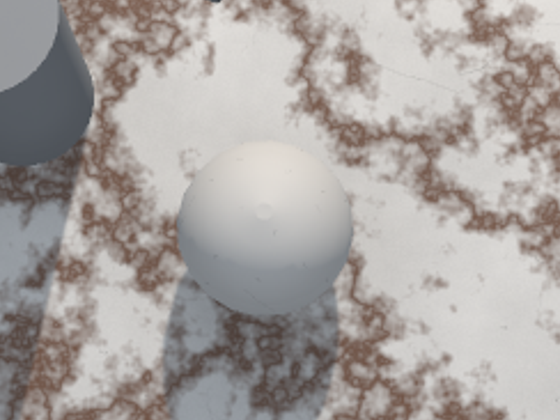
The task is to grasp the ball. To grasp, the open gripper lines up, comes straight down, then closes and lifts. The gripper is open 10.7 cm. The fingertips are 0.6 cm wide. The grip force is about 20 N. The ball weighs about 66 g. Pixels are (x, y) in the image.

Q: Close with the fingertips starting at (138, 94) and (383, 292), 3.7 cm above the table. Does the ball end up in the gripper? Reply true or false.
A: true
